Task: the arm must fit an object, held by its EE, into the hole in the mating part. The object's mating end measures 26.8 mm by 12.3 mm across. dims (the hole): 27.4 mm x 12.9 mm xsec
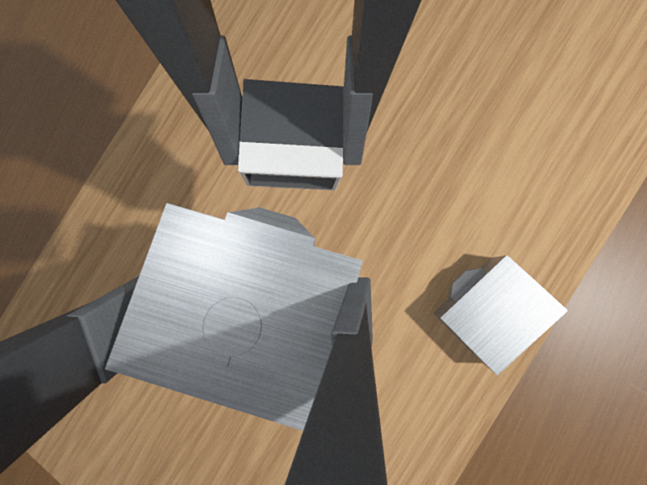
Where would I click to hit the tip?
(278,214)
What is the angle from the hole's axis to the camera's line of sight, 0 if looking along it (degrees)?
74 deg
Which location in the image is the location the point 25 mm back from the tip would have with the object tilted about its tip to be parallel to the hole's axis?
(275,295)
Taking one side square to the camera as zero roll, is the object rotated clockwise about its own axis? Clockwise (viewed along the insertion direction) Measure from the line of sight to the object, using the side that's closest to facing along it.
No
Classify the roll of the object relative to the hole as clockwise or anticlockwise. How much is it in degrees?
Anticlockwise, 5 deg
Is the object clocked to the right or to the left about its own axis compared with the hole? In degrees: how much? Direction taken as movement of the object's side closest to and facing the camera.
Left, 5 deg
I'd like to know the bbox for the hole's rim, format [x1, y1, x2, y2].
[244, 173, 336, 189]
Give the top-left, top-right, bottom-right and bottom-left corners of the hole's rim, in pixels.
(244,173), (336,178), (332,189), (250,185)
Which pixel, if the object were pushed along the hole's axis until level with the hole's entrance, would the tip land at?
(280,181)
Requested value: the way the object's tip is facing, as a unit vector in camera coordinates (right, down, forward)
[0.28, -0.95, 0.13]
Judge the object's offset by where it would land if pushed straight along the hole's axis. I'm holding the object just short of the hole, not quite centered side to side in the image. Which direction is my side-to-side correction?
Rightward.
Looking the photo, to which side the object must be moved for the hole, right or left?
Right
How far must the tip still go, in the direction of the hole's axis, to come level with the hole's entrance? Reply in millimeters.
10.6 mm
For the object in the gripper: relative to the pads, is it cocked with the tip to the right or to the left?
Right
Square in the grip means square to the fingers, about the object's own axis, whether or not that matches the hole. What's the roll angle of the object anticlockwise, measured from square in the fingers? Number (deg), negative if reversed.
-15
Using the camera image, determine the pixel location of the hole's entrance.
(291,182)
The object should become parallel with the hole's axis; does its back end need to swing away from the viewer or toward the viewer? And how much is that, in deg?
0 deg
